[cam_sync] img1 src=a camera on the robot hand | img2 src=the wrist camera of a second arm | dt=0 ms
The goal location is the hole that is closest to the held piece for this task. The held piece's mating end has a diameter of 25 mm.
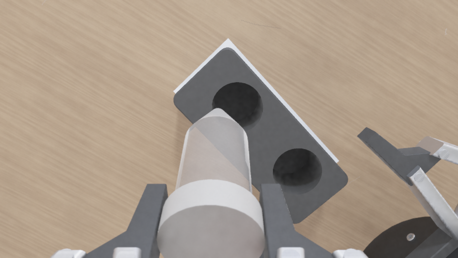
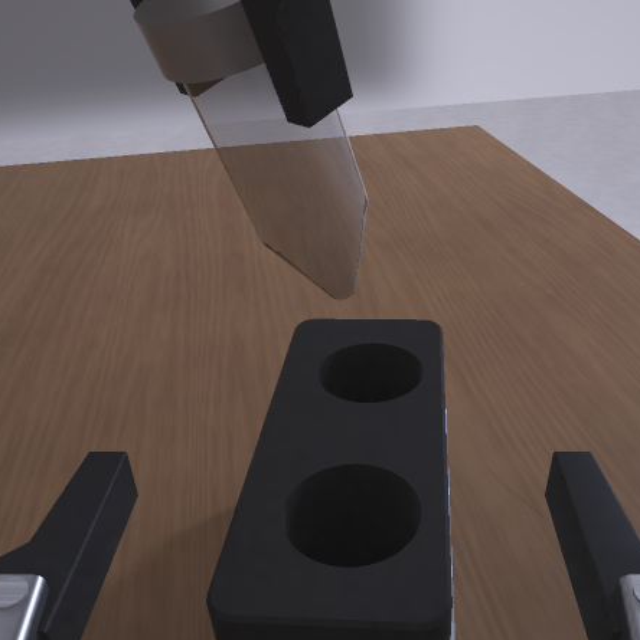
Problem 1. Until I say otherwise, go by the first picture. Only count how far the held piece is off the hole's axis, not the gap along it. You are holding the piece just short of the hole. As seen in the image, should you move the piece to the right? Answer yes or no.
Yes
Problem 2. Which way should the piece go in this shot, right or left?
It should go right.
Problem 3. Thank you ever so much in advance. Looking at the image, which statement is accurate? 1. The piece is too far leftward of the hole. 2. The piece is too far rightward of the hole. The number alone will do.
1
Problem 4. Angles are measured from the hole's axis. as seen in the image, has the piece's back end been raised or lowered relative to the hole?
it's been lowered.
